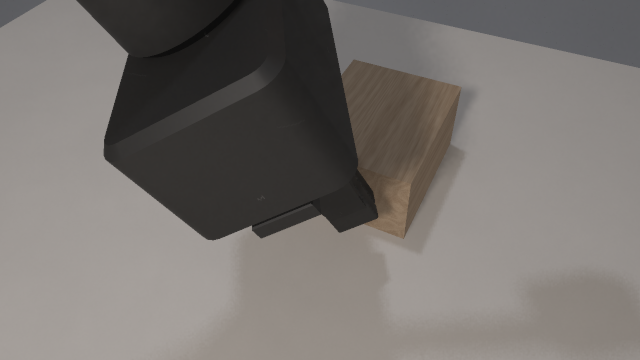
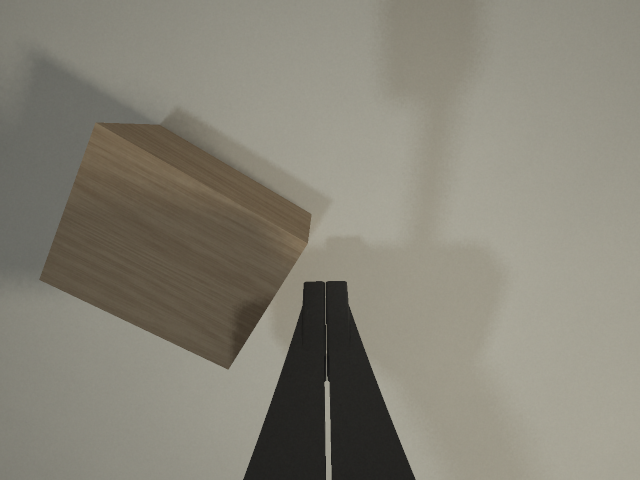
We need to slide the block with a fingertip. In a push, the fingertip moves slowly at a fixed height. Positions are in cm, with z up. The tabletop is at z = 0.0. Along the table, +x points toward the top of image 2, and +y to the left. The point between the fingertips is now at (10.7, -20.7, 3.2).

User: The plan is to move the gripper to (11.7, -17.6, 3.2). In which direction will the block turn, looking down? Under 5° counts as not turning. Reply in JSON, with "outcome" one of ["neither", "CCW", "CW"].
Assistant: {"outcome": "neither"}

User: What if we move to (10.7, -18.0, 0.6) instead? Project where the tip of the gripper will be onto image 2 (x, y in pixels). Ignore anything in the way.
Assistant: (265, 268)

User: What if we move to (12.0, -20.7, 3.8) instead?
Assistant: (325, 271)
